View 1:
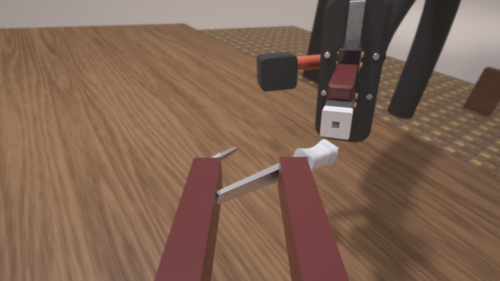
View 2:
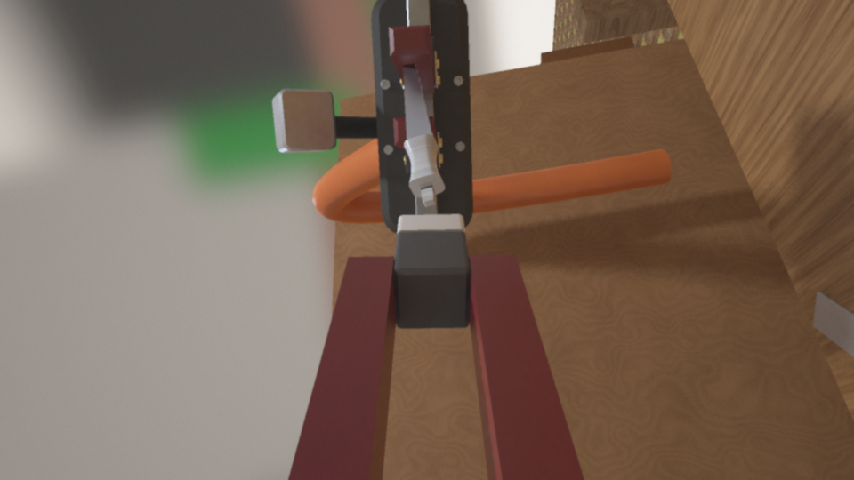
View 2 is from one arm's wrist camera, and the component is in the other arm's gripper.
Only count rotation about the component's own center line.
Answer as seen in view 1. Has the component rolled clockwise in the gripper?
yes
